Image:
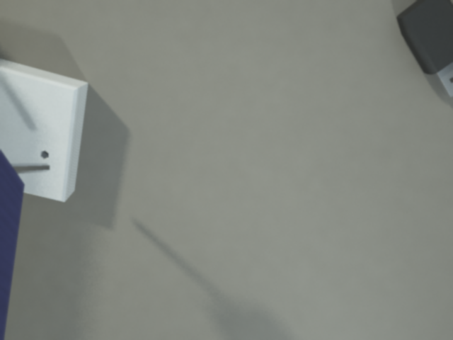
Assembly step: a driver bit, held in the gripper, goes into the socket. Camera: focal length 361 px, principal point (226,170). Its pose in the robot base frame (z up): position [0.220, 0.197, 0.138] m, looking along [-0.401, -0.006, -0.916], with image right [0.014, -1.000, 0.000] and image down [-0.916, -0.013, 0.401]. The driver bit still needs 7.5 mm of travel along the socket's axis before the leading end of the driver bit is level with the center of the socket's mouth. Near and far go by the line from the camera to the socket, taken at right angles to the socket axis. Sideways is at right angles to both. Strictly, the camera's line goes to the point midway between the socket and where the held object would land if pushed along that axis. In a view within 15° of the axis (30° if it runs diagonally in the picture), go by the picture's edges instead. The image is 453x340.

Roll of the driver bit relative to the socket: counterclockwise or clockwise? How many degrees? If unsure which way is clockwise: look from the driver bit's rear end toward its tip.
Can't tell exactly from this view: probably between 8° counterclockwise and 40° counterclockwise. A closer look or another angle would help.
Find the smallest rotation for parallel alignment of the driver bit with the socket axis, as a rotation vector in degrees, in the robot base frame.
[2, -22, 0]
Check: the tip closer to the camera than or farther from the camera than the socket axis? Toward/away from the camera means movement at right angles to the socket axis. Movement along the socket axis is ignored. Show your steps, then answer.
Tip at (46,167), socket at (44,154)
Gap along the axis ≈ 7.5 mm
Pushed straight in, it lands at (55,159)
Its miss has a component of 4.3 px closer to the camera
Scale that way ≈ 2.33 px/mm
Offset = 4.3 / 2.33 = 1.8 mm
Answer: Closer
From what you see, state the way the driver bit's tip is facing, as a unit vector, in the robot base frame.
[-0.38, -0.03, -0.93]
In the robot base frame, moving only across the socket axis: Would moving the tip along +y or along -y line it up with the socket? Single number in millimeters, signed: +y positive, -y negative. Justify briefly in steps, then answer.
Move down in the image ≈ -3.9 mm, along [-0.79, -0.61, 0.00]
Move farther from the camera ≈ 1.8 mm, along [-0.61, 0.79, 0.00]
y: -3.9 × -0.61 + 1.8 × 0.79 = 3.8 mm
Answer: 3.8
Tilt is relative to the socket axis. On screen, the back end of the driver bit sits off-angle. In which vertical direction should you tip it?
Down
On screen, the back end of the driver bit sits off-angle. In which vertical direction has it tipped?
Up
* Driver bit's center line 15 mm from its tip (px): (21,168)
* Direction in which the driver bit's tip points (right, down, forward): [0.03, -0.03, 1.00]
